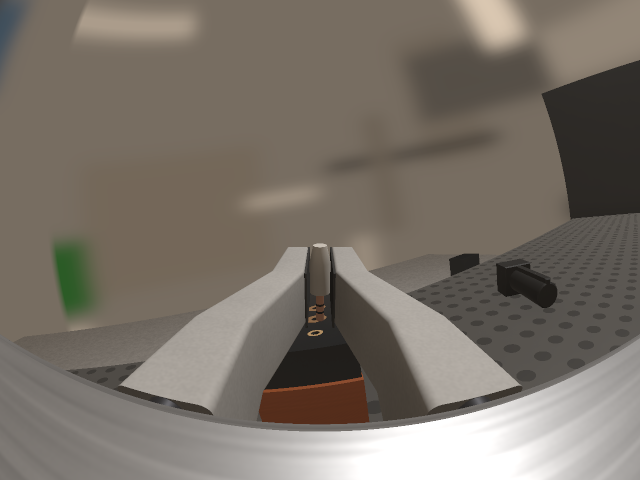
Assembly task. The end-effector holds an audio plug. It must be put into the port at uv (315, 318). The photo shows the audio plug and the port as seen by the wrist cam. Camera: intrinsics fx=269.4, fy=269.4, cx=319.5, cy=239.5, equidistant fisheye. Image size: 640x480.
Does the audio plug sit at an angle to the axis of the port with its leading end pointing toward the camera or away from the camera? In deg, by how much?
Away, 13°

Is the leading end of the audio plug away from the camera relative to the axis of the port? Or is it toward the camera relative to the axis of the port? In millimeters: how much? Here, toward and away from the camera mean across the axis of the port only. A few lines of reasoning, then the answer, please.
Leading end at [319, 320], port at [315, 318]
Gap along the axis ≈ 1.5 mm
Pushed straight in, it lands at [320, 323]
Its miss has a component of 5.1 px toward the camera
Scale that way ≈ 0.7 px/mm
Offset = 5.1 / 0.7 = 7.3 mm
Final answer: Toward, 7.3 mm

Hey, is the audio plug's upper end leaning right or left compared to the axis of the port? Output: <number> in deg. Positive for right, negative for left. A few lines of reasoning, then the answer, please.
Leading end at [319, 320]
30 mm back along its center line: [319, 255]
If it were straight, that would be at [308, 253]
The difference has a component of 10.9 px right
At about 2.44 px/mm, that's 10.9 / 2.44 = 4.5 mm
Its upper end leans asin(4.5 / 30) = 9° that way, so its leading end points left
Final answer: 9

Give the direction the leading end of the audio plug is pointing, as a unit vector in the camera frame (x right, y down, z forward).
[0.00, 0.97, 0.25]

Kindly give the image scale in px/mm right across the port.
2.1
